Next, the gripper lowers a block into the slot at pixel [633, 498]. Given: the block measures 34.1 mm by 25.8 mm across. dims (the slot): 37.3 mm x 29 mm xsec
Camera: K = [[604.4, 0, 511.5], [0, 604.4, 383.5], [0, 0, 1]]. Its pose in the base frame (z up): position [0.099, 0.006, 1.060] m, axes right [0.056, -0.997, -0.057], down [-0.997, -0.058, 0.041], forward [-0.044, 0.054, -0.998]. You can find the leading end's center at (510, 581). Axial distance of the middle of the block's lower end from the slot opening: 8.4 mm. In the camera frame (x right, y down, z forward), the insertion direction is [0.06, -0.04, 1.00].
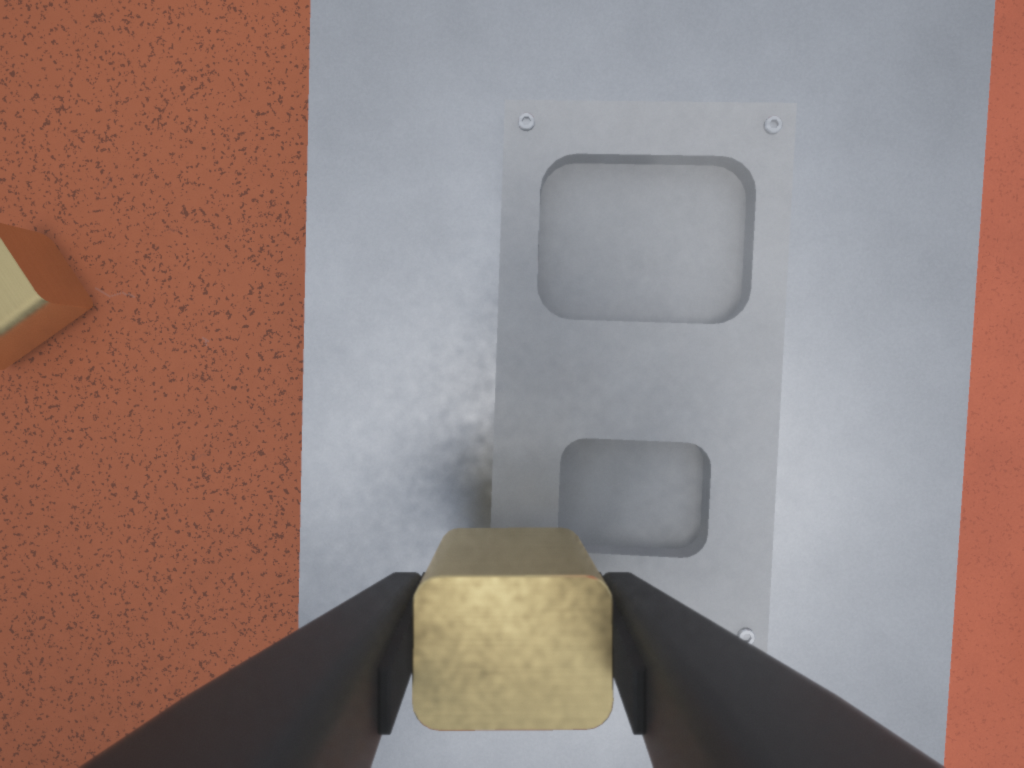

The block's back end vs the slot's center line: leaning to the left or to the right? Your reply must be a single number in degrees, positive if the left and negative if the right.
-5

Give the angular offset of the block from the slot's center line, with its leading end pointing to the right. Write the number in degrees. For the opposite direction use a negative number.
-5

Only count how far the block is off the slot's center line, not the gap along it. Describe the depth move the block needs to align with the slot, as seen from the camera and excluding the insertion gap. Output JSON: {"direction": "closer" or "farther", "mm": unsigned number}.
{"direction": "closer", "mm": 14}

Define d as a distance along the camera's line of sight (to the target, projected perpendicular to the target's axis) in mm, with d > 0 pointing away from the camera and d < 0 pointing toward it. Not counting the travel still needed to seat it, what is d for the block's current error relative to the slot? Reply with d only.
14

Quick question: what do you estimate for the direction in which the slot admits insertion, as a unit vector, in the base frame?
[0.00, 0.00, -1.00]

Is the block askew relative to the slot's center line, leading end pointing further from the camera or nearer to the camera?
Further

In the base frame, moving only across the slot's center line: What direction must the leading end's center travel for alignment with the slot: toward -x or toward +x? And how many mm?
+x, 20 mm

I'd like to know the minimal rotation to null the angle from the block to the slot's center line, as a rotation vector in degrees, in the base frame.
[-4, -5, 0]

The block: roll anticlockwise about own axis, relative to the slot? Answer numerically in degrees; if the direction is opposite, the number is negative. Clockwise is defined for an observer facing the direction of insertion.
2

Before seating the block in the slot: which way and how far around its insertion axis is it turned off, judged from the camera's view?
counterclockwise 2°

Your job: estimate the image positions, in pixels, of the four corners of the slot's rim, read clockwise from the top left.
(561, 437), (712, 443), (706, 559), (556, 551)

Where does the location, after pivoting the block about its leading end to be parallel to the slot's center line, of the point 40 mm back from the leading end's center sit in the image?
(497, 666)

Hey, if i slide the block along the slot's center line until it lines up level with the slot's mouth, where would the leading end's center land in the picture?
(512, 569)
